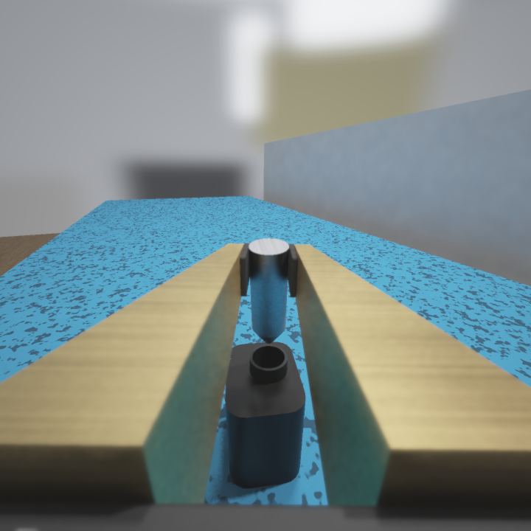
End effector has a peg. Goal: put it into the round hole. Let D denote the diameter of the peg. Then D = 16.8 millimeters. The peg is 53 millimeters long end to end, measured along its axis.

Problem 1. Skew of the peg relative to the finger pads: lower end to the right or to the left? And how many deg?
1 deg right
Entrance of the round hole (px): (268, 356)
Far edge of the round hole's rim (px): (268, 345)
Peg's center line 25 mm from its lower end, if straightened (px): (269, 297)
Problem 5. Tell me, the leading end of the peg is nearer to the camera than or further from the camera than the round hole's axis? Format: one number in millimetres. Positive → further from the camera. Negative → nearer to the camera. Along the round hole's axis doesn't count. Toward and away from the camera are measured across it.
0.0
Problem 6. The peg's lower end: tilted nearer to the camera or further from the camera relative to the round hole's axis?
Further
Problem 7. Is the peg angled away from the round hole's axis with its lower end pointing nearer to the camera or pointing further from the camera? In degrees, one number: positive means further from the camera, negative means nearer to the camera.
7
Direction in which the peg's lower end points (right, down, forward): [0.00, 0.89, 0.47]
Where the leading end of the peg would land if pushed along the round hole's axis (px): (268, 356)
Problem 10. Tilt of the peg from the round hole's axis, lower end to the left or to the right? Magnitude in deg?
1 deg right
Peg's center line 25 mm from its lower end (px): (268, 300)
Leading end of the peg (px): (268, 340)
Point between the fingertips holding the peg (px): (268, 260)
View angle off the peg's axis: 45 deg
